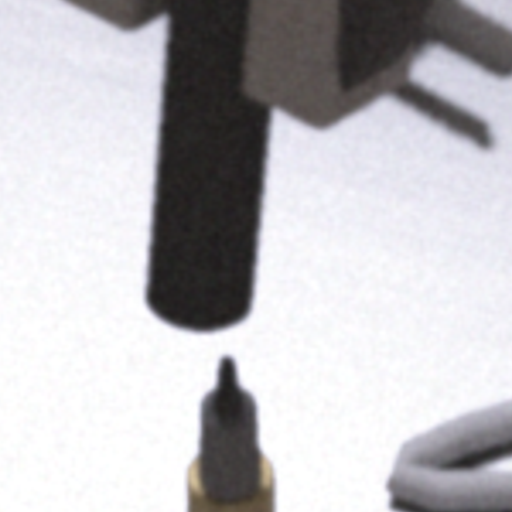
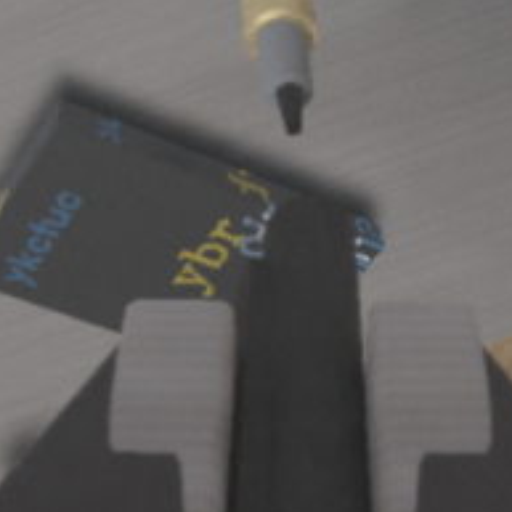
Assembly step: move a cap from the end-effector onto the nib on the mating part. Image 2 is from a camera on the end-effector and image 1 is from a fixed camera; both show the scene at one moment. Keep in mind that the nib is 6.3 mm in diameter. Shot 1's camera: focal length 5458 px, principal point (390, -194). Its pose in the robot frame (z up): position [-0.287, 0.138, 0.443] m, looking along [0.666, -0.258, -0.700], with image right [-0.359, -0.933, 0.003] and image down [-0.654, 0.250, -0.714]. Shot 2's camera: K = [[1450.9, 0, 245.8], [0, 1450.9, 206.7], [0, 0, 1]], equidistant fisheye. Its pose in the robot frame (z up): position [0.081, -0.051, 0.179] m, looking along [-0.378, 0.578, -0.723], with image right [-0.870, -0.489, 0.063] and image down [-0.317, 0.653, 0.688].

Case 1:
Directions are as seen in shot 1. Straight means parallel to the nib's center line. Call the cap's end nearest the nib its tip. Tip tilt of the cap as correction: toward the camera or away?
As correction, the tip should be tilted 14.6° away from the camera.
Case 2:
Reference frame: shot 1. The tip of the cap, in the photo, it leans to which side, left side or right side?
left
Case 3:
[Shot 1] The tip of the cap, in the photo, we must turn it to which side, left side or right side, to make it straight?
right
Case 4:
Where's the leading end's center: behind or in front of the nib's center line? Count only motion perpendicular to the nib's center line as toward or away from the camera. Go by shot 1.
In front
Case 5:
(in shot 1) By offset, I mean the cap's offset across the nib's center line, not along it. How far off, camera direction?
3.6 mm too close to the camera.
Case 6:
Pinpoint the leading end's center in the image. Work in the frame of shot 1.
(198, 303)
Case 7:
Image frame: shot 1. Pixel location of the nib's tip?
(227, 361)
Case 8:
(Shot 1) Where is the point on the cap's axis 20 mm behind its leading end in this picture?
(215, 116)
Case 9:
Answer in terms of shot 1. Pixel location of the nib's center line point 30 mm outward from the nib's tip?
(220, 142)
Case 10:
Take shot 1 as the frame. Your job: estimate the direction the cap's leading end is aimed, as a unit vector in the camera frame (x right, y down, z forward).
[-0.09, 0.87, 0.49]
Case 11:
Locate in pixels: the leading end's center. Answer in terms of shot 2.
(309, 235)
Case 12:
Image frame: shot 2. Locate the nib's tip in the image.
(294, 129)
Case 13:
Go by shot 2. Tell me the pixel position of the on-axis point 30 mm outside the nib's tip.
(321, 330)
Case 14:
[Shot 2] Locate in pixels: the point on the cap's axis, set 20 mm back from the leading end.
(310, 340)
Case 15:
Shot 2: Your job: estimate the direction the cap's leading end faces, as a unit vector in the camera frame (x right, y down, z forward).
[0.03, -0.48, 0.88]
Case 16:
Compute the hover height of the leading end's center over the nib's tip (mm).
12.6
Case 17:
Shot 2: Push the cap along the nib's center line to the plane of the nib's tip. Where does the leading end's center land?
(299, 158)
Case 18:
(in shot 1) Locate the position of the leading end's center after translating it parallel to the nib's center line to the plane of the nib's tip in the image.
(201, 393)
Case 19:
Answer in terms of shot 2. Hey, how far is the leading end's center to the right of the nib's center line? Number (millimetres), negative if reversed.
0.1
